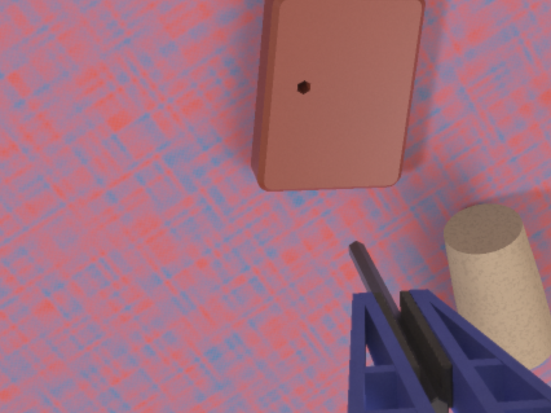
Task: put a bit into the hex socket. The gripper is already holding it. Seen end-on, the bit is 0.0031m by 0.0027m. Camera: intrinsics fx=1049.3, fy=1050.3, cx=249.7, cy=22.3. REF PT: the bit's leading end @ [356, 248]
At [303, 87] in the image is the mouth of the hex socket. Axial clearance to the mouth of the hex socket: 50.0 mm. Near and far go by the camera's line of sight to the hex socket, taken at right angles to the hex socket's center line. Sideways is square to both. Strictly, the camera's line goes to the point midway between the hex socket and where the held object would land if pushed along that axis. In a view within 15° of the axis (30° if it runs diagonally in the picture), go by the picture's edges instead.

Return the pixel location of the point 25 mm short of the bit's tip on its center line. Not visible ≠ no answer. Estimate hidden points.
[382, 299]

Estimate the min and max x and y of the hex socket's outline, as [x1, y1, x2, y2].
[297, 80, 310, 94]

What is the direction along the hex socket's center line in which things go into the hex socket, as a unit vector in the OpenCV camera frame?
[-0.20, -0.36, 0.91]

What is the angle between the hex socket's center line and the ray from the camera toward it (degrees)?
29°

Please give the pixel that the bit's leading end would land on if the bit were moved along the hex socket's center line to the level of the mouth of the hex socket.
[289, 122]

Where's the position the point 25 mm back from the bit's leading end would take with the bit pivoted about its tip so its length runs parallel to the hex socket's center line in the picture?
[403, 338]

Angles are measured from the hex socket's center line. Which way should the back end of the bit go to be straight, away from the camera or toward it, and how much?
Away from the camera, 18 degrees.

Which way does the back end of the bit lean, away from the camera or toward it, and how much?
Toward the camera, 18 degrees.

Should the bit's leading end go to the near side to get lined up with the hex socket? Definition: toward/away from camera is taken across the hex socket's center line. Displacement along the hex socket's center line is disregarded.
Yes
